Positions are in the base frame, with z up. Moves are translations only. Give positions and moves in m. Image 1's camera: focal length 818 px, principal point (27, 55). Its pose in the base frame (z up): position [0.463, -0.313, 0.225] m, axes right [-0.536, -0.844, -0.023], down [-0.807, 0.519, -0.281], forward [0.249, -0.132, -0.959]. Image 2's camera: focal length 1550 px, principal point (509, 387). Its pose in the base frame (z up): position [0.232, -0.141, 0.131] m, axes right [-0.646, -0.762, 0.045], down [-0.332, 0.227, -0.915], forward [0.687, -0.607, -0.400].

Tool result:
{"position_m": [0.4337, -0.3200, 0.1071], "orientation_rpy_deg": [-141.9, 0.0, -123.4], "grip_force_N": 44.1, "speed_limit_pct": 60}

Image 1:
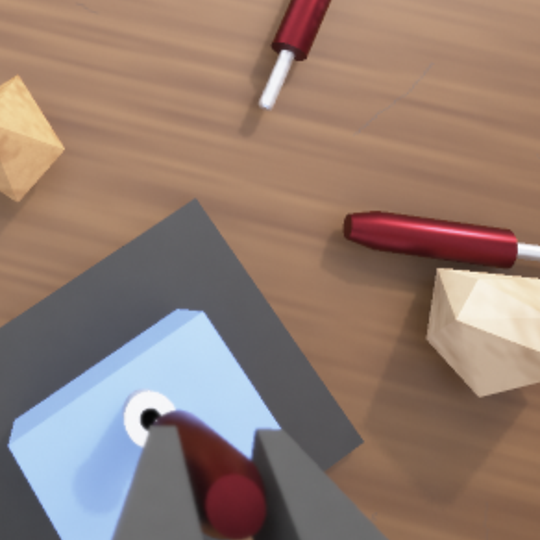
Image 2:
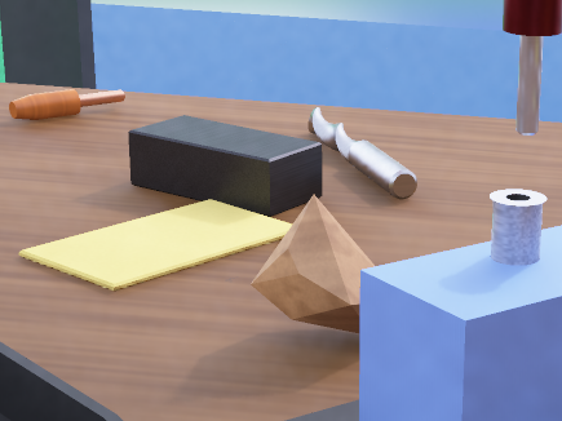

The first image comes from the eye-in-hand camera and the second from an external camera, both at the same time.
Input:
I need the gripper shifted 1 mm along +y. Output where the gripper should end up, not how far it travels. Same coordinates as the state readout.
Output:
[0.4337, -0.3190, 0.1071]
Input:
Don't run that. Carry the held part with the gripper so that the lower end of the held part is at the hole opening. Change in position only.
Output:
[0.0003, 0.0011, -0.0115]
